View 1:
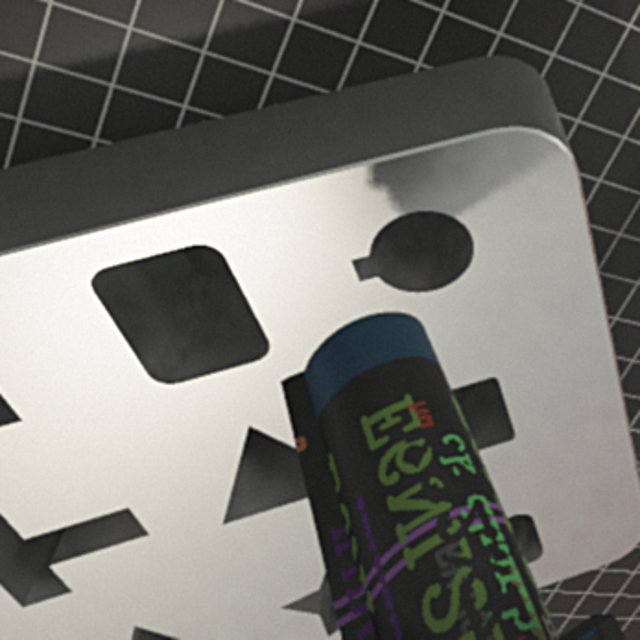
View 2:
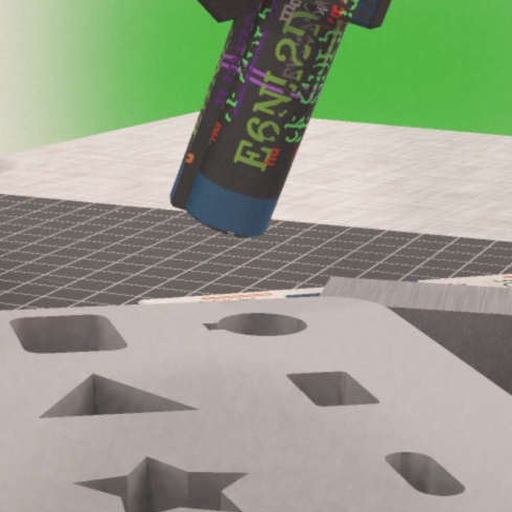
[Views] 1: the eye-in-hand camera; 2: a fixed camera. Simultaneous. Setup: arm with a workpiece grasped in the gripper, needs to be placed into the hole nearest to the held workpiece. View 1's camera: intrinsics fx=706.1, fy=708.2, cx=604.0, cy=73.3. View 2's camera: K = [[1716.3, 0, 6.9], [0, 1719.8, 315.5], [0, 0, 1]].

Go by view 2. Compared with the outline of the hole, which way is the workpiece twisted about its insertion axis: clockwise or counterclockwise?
It's twisted clockwise.
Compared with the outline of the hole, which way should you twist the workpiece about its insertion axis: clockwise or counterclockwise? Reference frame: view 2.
Twist it counterclockwise.
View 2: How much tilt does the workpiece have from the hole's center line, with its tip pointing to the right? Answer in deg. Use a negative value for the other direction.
-19
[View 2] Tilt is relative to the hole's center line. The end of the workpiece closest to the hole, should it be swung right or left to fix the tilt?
It should be swung right.
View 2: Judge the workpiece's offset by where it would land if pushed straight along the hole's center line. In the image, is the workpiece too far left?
Yes
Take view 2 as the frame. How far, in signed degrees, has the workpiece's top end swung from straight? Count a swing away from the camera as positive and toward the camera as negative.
-8°
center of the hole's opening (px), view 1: (422, 252)
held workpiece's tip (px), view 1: (365, 351)
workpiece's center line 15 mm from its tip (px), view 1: (410, 477)
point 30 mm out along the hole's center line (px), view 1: (425, 463)
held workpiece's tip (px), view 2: (223, 219)
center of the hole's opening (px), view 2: (262, 324)
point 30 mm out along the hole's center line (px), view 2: (268, 123)
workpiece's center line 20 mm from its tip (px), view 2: (270, 94)
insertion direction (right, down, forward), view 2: [0.01, 0.97, 0.25]
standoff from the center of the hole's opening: 15.7 mm
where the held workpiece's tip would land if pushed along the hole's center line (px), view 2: (220, 323)
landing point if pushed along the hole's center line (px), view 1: (373, 256)
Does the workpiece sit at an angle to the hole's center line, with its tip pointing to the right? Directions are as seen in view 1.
no
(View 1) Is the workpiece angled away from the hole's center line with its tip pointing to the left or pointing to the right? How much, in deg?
19° left
